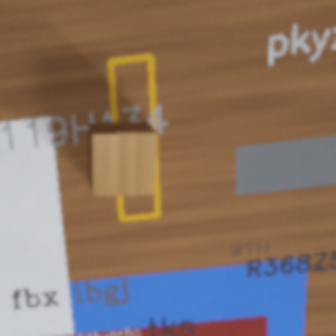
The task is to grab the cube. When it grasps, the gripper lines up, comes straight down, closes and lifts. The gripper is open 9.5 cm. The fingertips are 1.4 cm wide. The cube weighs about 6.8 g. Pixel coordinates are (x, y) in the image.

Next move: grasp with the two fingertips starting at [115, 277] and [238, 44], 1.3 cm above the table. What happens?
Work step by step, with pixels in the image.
Way in: clear.
The fingers overlap it by 0.9 cm from their tips.
They meet a corner or a slope.
That's too steep for friction to hold.
Answer: It slips out as the fingers close.
